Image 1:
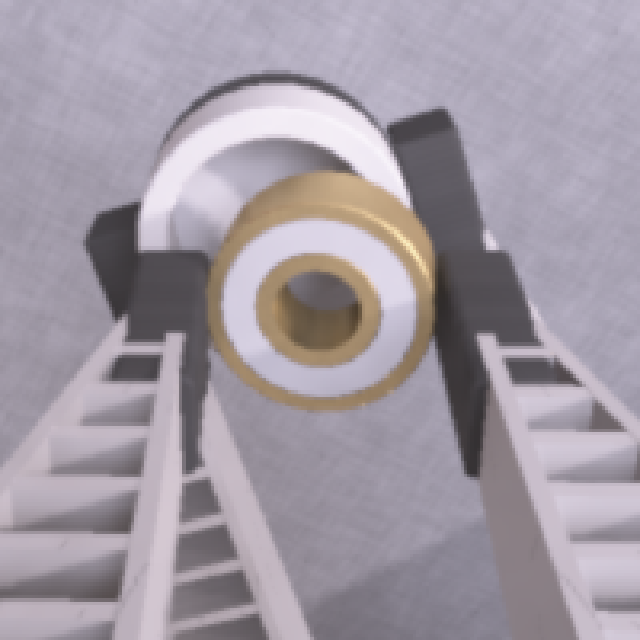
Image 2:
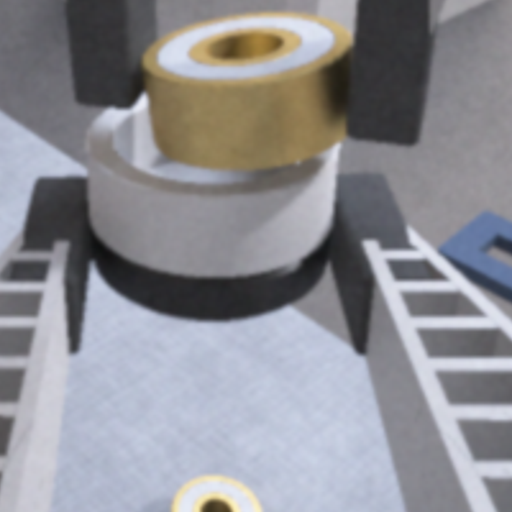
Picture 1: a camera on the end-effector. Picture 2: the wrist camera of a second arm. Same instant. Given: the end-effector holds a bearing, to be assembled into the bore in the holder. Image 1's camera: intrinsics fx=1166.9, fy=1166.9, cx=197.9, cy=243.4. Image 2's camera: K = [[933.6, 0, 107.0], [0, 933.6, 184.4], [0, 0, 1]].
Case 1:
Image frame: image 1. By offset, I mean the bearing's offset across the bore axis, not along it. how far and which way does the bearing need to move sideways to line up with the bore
7.2 mm left
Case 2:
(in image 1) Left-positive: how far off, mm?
-7.2 mm
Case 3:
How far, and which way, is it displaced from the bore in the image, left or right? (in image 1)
7.2 mm right
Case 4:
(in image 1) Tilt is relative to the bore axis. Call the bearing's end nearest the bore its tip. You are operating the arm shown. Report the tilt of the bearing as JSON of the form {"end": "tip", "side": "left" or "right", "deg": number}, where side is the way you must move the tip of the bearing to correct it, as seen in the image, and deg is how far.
{"end": "tip", "side": "left", "deg": 7}
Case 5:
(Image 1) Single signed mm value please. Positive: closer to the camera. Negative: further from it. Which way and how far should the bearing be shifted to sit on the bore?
3.6
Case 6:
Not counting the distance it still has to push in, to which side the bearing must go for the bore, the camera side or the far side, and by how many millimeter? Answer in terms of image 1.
To the camera side, 3.6 mm.
